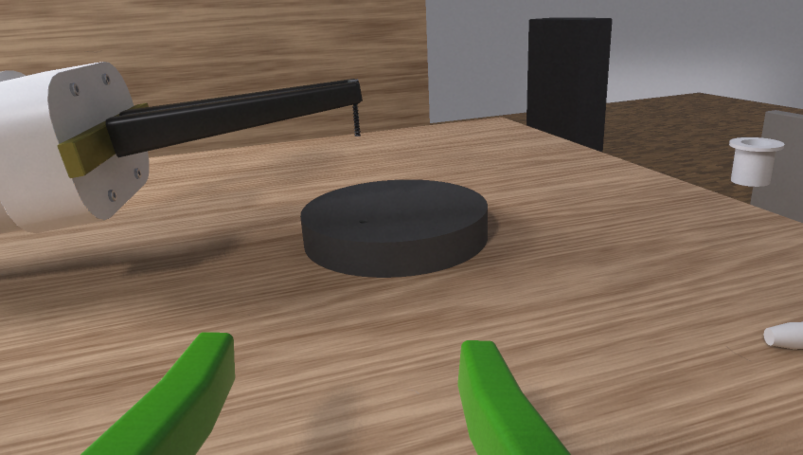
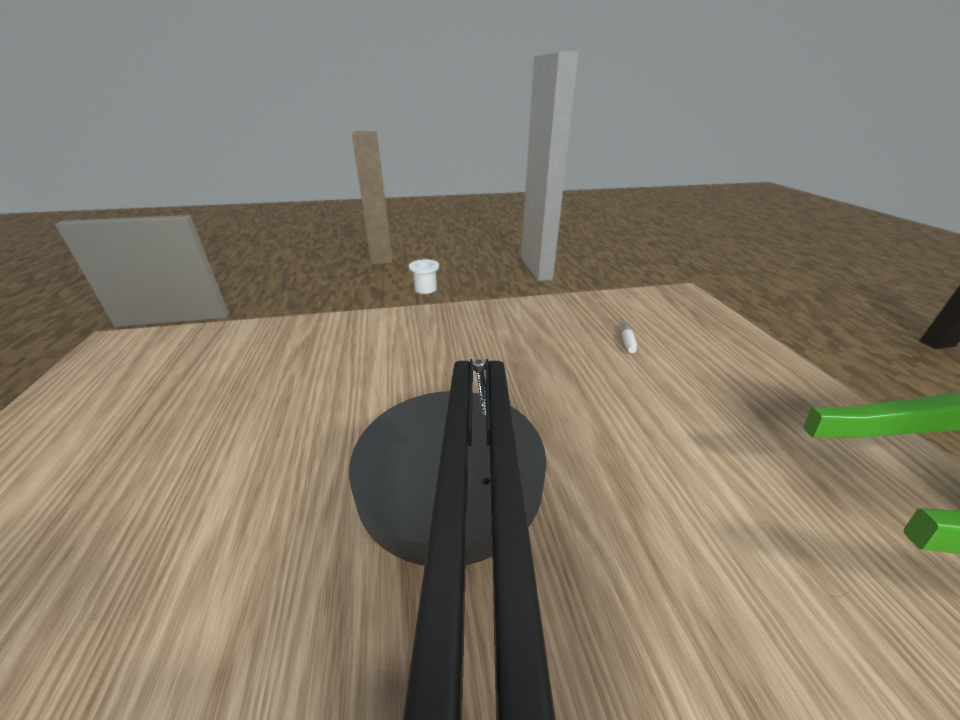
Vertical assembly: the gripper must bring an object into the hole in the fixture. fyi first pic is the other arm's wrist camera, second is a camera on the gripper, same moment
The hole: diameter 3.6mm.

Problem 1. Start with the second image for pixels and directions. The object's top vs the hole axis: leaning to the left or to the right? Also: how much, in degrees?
Left, 7°
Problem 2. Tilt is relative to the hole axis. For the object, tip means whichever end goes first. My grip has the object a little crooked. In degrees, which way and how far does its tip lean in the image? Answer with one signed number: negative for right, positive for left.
-7°
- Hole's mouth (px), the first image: (363, 221)
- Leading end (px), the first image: (357, 136)
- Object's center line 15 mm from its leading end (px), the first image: (354, 101)
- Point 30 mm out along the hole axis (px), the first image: (358, 158)
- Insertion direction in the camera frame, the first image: [0.05, 0.94, 0.35]
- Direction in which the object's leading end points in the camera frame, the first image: [0.07, 0.97, 0.24]
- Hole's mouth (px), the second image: (485, 480)
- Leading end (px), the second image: (485, 412)
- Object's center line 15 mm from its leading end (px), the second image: (481, 382)
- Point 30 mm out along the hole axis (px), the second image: (486, 431)
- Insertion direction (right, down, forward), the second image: [0.00, 0.83, 0.56]
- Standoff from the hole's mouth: 39.6 mm
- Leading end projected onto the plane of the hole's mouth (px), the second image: (484, 479)
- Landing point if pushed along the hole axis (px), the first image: (364, 220)
